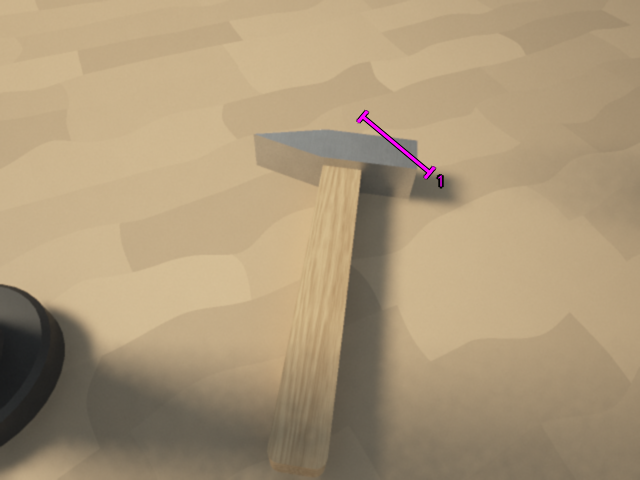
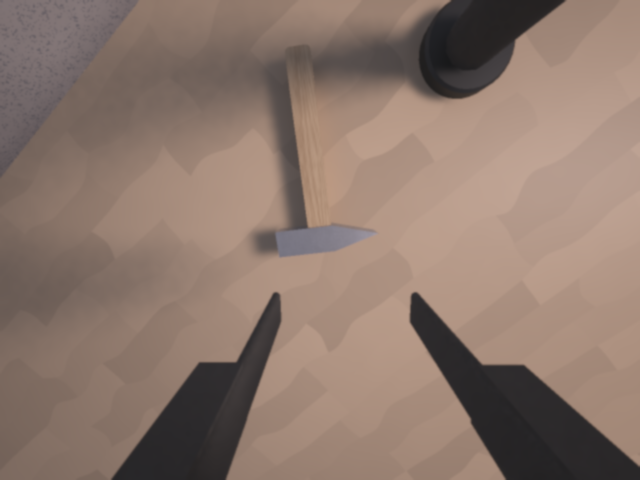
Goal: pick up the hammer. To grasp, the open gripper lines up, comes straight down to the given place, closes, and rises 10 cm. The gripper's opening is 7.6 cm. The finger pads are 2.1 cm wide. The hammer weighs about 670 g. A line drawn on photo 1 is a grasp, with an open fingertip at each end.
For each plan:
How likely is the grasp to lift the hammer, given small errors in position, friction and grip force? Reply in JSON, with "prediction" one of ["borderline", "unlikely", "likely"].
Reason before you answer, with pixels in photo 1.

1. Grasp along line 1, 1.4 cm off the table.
Open fingertips: (362, 116) and (429, 172)
Way in: clear.
The fingers overlap it by 1.5 cm from their tips.
They meet a corner or a slope.
That's too steep for friction to hold.
Answer: {"prediction": "unlikely"}
